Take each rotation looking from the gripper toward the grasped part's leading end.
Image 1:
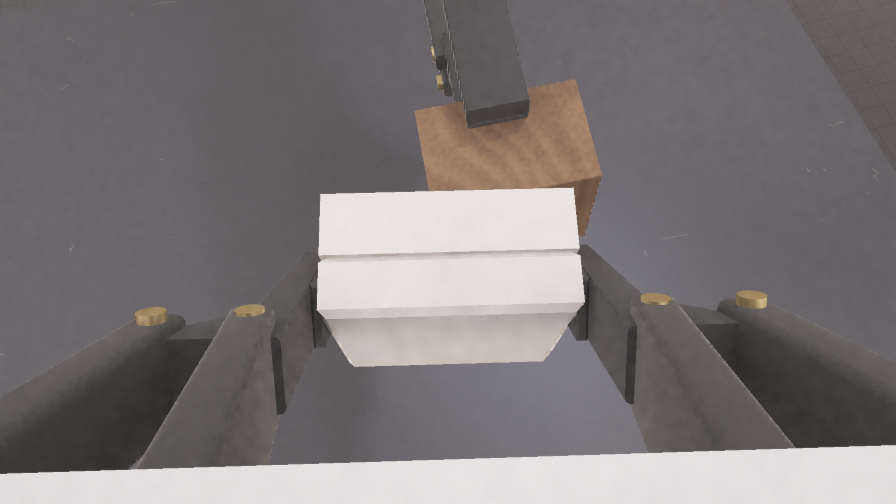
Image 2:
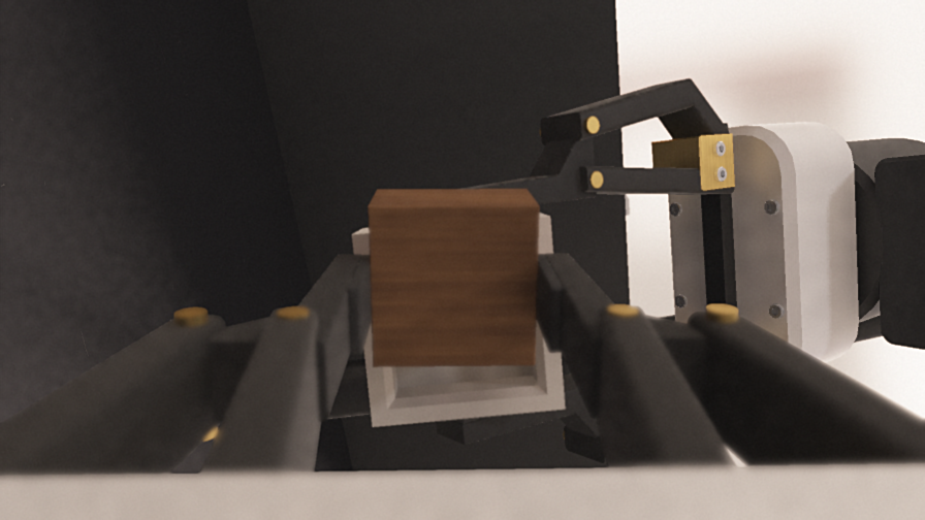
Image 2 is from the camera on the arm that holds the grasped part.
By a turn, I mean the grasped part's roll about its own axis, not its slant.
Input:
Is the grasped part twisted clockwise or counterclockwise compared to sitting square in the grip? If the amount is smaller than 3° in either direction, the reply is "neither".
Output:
neither
